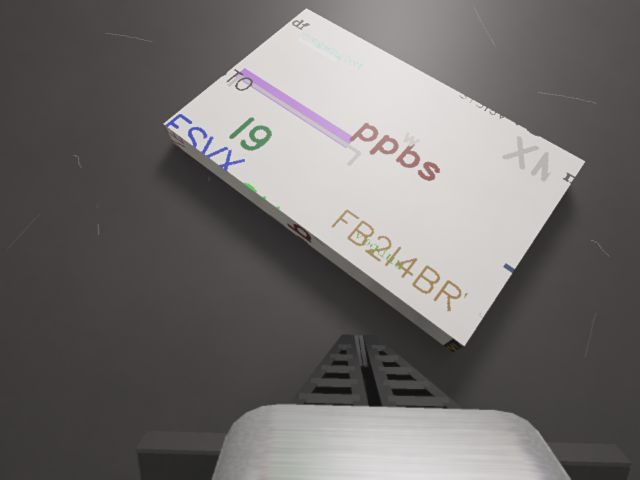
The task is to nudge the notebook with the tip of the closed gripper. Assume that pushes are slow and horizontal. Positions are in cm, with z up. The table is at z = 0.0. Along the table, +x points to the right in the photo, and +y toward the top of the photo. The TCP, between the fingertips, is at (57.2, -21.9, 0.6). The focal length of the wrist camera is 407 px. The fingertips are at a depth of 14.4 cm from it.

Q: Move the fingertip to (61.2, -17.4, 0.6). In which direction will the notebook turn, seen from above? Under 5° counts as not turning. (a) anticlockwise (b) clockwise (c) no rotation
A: a
